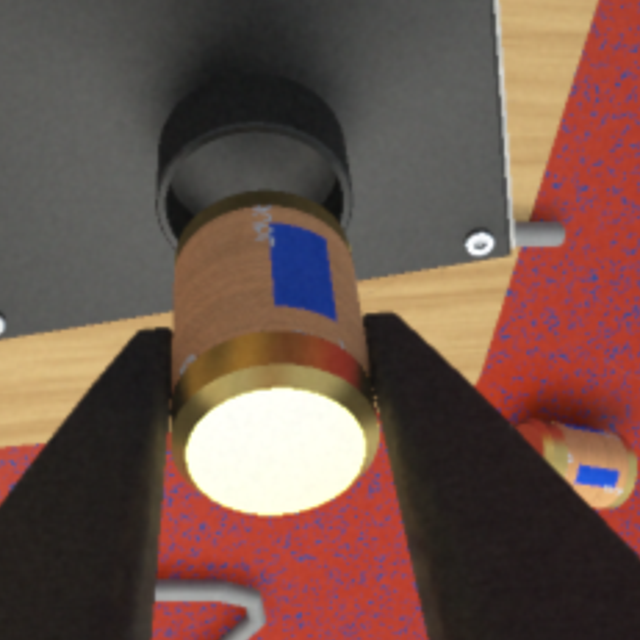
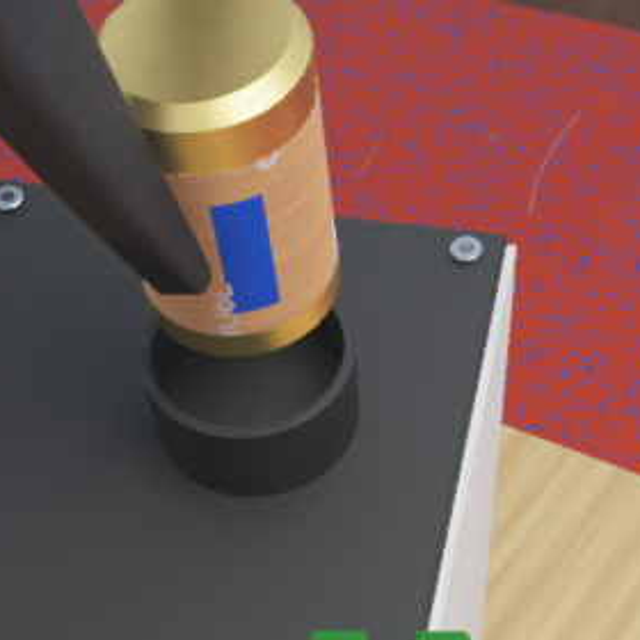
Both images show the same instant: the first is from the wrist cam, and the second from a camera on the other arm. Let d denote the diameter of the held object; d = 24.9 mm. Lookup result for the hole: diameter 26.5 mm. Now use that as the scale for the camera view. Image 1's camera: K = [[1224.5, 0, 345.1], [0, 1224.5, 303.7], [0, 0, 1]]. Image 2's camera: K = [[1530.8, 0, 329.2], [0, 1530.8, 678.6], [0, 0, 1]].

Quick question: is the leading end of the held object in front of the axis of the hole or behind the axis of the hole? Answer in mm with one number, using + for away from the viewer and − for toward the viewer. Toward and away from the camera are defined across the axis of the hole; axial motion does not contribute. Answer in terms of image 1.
+0.7
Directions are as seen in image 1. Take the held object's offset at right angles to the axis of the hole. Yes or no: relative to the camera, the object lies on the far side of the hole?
Yes
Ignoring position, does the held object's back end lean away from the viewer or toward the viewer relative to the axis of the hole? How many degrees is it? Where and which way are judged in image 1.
1.9° toward
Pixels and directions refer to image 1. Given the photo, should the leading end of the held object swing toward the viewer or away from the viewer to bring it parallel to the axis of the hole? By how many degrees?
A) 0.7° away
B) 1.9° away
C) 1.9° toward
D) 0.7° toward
C
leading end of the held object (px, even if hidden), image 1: (263, 255)
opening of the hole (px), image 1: (255, 207)
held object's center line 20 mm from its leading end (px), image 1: (269, 347)
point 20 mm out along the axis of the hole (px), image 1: (259, 295)
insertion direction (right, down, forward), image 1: [-0.09, -0.66, 0.75]
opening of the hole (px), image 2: (247, 348)
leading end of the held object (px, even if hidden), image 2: (245, 292)
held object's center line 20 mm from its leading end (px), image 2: (222, 173)
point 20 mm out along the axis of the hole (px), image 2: (229, 242)
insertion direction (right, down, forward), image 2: [0.06, 0.47, 0.88]
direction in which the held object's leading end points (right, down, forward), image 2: [0.09, 0.48, 0.87]
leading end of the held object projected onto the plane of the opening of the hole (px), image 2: (254, 345)
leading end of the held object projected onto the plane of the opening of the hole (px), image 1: (260, 211)
